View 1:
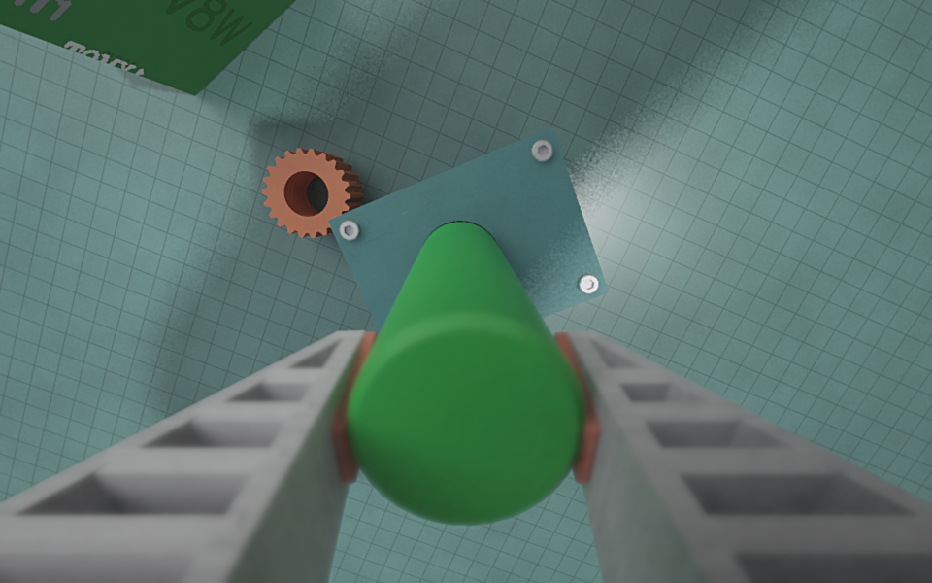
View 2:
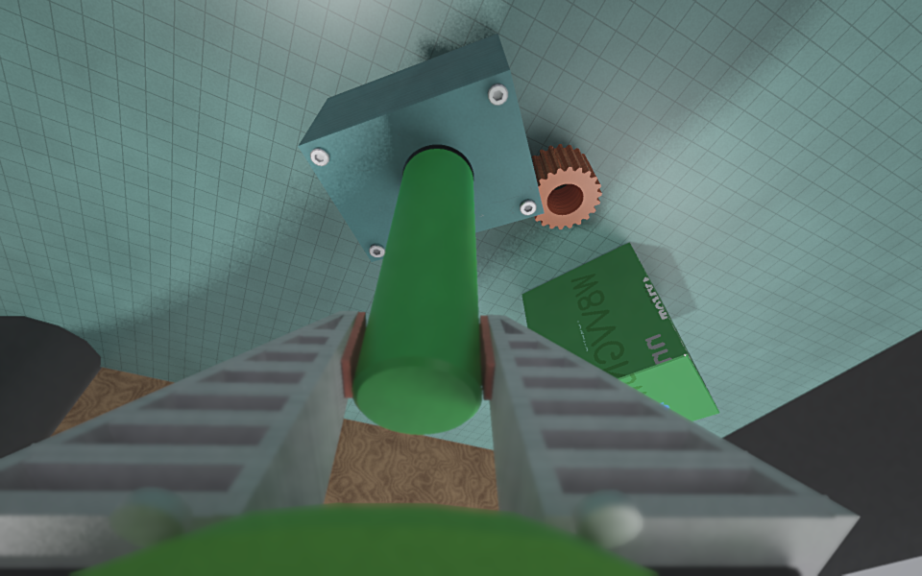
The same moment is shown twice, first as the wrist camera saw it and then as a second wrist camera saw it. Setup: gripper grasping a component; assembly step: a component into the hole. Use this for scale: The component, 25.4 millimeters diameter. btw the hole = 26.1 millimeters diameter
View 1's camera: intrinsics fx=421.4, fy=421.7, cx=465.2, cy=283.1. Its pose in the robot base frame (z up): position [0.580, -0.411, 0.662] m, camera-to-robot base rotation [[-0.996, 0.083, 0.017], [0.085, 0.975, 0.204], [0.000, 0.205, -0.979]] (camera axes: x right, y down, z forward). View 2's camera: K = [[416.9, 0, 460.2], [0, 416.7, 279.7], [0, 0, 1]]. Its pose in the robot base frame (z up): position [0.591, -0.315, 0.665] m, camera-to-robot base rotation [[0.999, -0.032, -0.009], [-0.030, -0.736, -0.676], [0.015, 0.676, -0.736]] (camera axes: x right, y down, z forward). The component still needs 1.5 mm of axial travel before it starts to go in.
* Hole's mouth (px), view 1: (460, 261)
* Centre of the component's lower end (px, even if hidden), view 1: (460, 261)
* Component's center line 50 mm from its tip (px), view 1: (462, 309)
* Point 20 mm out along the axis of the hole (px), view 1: (459, 273)
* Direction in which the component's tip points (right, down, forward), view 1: [-0.02, -0.24, 0.97]
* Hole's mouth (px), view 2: (438, 178)
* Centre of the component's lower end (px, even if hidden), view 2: (438, 181)
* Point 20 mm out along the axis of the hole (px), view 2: (436, 208)
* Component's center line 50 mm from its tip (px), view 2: (430, 267)
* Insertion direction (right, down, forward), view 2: [-0.02, -0.68, 0.74]
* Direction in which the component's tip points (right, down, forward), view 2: [0.00, -0.65, 0.76]
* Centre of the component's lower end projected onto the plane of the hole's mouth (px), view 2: (438, 179)
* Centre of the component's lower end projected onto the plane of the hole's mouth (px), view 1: (460, 261)
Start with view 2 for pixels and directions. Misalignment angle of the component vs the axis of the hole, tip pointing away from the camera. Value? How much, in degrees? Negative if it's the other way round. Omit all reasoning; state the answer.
2
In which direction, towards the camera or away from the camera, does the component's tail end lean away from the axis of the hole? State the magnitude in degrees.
Towards, 2 deg
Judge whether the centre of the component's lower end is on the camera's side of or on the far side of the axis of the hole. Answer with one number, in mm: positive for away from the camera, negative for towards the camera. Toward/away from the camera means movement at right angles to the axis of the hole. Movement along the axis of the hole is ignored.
0.2
